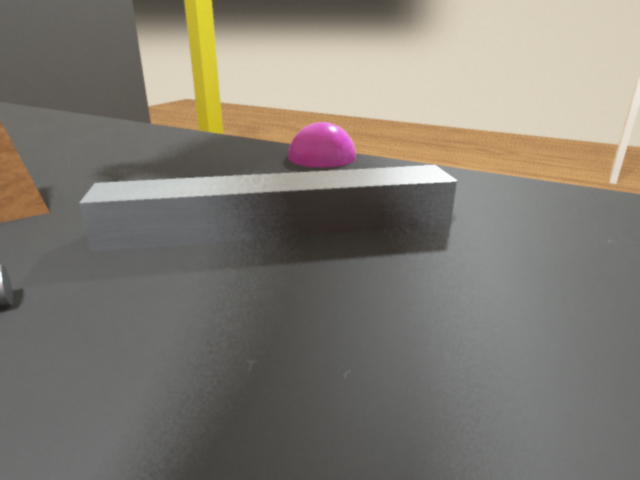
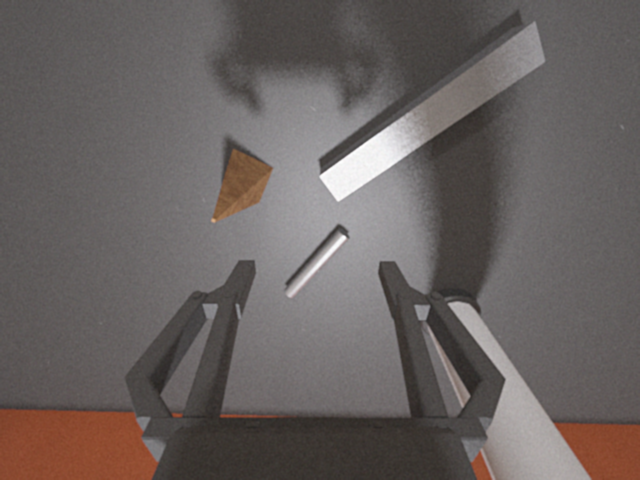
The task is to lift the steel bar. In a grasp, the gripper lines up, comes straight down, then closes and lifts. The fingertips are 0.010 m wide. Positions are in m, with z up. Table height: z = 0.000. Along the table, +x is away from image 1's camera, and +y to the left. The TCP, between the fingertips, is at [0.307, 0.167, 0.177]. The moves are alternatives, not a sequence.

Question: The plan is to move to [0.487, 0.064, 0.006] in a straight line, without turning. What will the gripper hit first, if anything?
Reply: The dome

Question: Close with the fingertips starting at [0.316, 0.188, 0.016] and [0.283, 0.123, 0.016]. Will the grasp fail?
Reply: Yes.

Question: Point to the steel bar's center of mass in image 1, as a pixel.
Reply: [278, 204]

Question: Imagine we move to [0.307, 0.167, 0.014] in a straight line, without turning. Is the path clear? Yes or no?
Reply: No

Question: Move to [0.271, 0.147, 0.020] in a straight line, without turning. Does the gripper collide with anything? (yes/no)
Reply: no
